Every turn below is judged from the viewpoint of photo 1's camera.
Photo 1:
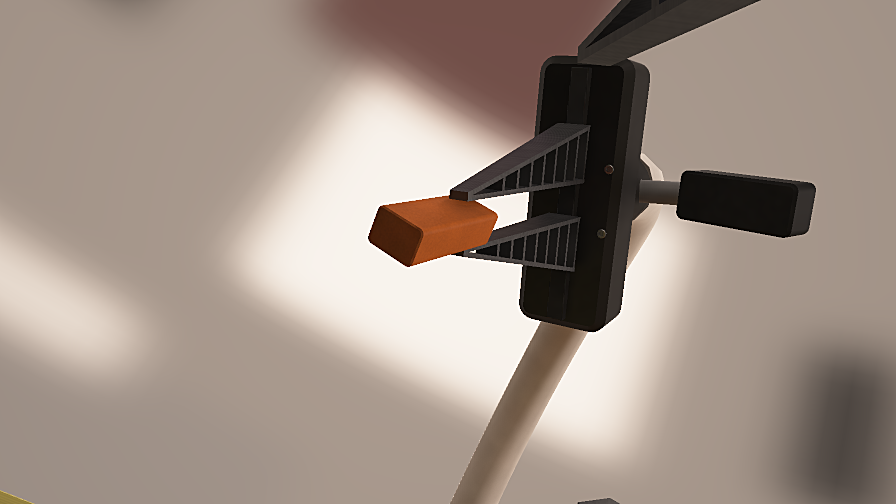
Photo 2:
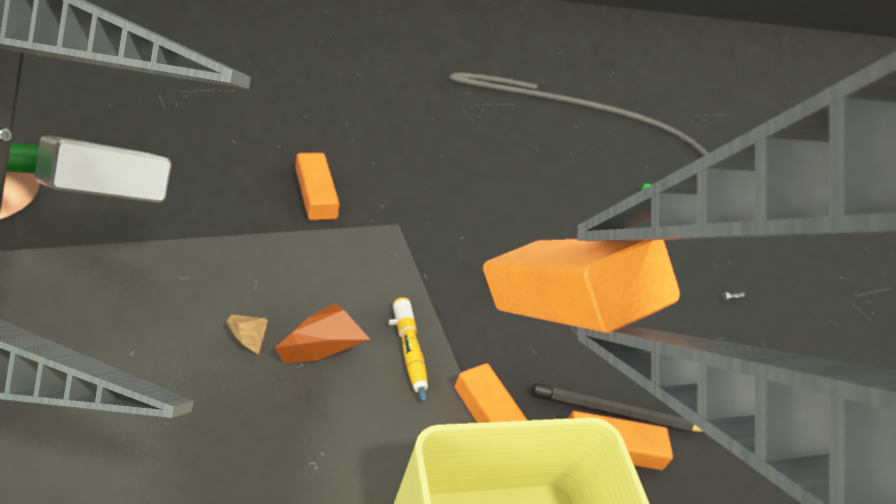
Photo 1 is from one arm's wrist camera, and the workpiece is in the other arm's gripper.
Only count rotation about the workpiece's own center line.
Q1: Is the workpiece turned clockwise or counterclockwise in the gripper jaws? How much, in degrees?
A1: 20° clockwise
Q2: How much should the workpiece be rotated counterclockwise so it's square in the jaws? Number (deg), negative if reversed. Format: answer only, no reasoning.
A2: 20
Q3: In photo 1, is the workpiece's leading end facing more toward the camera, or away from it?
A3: Toward
